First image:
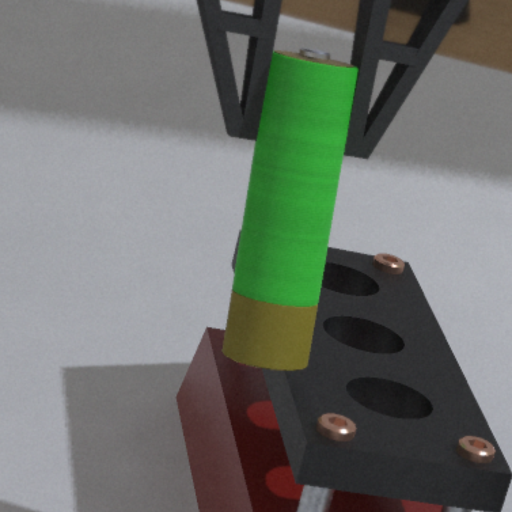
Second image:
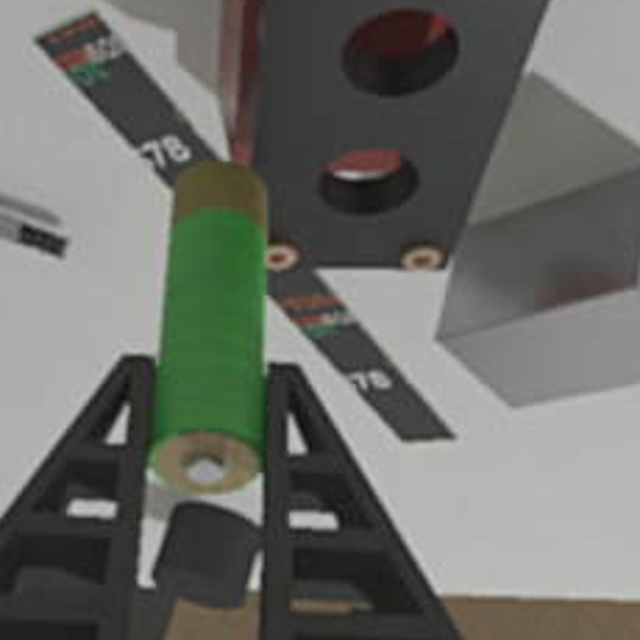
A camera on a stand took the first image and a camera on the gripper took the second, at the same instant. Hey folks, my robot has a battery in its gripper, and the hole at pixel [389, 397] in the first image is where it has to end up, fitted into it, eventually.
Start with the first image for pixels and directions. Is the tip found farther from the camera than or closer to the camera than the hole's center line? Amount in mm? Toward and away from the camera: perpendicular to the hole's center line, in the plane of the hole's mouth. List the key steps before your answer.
The first image: tip at [264, 360], hole at [389, 397]
The second image: tip at [219, 196], hole at [368, 184]
Let g be the gap along the axis, d the offset away from the first image's camera, and s the offset to the right in the first image
s ≈ -21.9 mm
In the first image it looks 0.1 mm out along the axis: 0.92 g + 0.39 d + 0.01 s = 0.1
In the second image it looks -0.7 mm out along the axis: 0.78 g - 0.56 d + 0.28 s = -0.7
Solving: g = 2.8 mm, d = -5.8 mm
Answer: 5.8 mm closer

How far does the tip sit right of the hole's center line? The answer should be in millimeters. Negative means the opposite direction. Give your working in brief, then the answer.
Tip at [264, 360], hole at [389, 397]
Gap along the axis ≈ 2.9 mm
Pushed straight in, it lands at [260, 375]
Its miss has a component of 130.3 px left
Scale that way ≈ 5.95 px/mm
Offset = 130.3 / 5.95 = 21.9 mm
Answer: -21.9

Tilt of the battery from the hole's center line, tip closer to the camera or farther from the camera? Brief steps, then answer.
If it were straight, the battery would be seen about 67° from end-on
It's seen about 78° from end-on
Its rear end leans 78 - 67 = 11° farther from the camera, so its tip points closer to the camera
Answer: Closer
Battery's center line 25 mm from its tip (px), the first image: [288, 212]
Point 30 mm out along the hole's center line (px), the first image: [436, 236]
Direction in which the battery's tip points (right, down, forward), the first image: [-0.19, 0.95, 0.26]
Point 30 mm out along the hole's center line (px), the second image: [380, 355]
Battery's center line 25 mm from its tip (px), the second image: [213, 317]
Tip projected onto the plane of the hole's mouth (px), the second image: [219, 180]

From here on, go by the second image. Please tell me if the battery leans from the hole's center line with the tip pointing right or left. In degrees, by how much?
1° right
